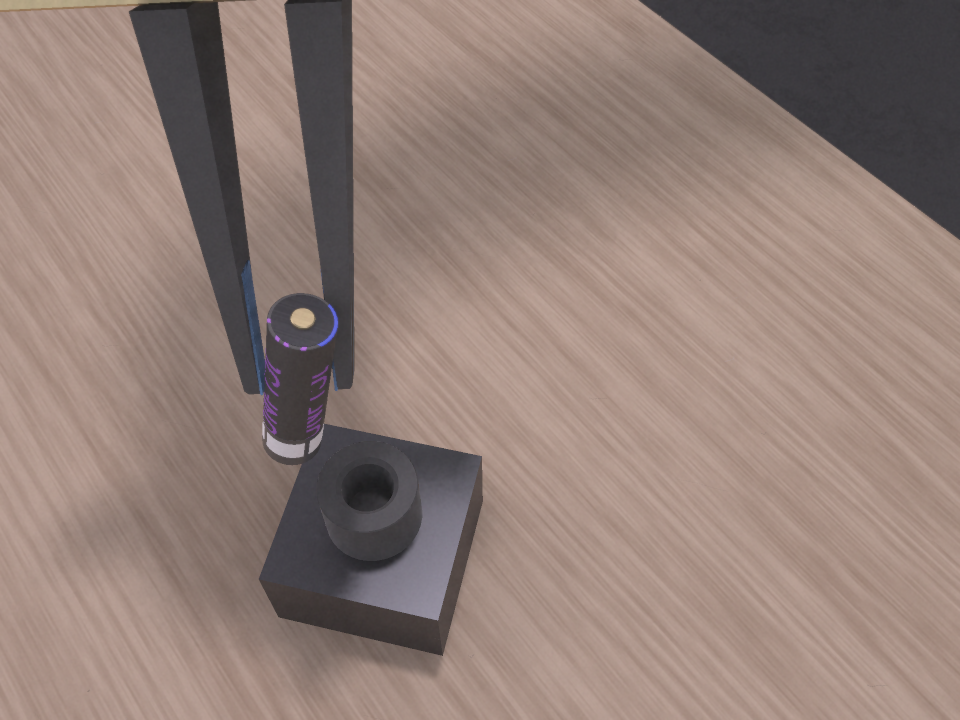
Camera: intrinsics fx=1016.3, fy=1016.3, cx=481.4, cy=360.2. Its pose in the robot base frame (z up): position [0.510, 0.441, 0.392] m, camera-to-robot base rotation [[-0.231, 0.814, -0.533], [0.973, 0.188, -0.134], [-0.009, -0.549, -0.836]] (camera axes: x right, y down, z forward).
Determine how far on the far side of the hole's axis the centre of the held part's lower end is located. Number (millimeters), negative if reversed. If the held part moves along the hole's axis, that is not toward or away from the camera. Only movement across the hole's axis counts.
-0.9
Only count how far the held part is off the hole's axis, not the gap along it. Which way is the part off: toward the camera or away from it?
Toward the camera, 0.9 mm.
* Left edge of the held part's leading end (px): (262, 445)
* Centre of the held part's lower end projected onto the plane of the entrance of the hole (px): (313, 503)
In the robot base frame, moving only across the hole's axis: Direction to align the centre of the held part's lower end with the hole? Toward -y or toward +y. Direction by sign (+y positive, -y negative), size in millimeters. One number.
16.2
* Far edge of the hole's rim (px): (360, 462)
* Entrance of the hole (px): (367, 485)
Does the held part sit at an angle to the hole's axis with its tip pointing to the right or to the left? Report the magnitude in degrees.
11 degrees left
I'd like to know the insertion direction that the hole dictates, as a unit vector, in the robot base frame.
[0.00, 0.00, -1.00]
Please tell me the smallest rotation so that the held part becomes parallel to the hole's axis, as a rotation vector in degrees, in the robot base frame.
[11, 3, 0]
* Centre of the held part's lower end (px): (291, 439)
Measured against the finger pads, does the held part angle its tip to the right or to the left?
Left
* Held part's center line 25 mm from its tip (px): (295, 398)
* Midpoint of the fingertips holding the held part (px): (300, 385)
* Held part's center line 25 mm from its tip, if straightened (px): (277, 398)
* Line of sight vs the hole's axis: 27 degrees
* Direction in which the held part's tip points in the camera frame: [-0.20, 0.54, 0.82]
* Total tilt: 12 degrees
